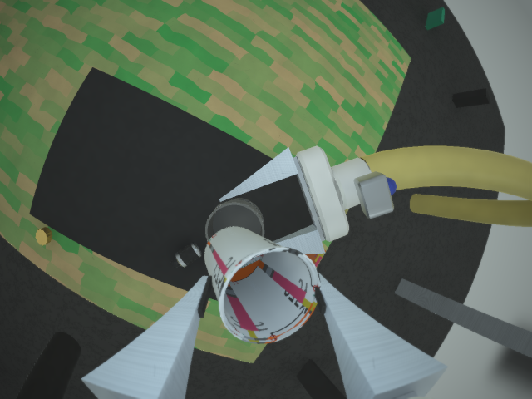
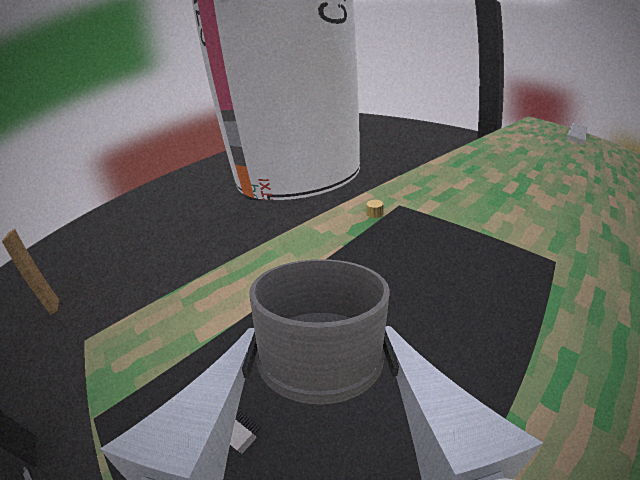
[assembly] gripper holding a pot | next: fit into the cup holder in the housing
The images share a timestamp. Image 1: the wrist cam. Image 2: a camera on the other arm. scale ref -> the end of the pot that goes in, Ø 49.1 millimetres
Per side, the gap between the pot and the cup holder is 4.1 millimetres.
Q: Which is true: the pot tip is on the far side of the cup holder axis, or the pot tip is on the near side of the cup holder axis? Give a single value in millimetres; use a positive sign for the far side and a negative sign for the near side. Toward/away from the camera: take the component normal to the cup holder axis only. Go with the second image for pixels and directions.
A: 1

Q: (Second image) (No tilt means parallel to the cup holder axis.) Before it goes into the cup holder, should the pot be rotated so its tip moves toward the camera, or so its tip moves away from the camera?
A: It should be rotated so its tip moves toward the camera.

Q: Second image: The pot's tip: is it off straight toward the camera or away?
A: Away, by 18°.

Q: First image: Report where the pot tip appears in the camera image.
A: (233, 255)

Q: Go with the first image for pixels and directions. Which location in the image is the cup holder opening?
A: (234, 232)

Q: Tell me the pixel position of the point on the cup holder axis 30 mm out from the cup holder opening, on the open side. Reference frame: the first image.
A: (232, 239)

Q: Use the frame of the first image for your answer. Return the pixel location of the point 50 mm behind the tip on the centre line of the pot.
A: (253, 277)

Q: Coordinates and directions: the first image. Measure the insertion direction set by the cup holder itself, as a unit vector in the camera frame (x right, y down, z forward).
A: [-0.06, -0.09, 0.99]

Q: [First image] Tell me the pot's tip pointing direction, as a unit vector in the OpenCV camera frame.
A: [-0.38, -0.07, 0.92]

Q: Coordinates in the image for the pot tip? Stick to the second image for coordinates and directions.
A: (297, 170)

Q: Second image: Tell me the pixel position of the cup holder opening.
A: (319, 285)

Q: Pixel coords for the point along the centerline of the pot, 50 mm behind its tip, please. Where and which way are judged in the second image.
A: (278, 42)

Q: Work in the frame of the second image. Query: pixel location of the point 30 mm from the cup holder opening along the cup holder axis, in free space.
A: (318, 219)

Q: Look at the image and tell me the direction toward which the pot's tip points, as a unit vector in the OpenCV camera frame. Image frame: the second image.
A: [0.10, 0.80, 0.59]

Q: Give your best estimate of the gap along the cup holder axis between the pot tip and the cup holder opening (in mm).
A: 50 mm

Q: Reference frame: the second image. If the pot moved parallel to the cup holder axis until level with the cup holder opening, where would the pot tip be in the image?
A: (301, 285)

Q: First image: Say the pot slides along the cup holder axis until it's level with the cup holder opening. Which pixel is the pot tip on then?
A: (237, 239)

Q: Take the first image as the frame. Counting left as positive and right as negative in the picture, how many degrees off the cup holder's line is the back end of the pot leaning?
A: -19°

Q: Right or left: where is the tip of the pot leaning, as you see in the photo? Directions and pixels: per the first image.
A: left
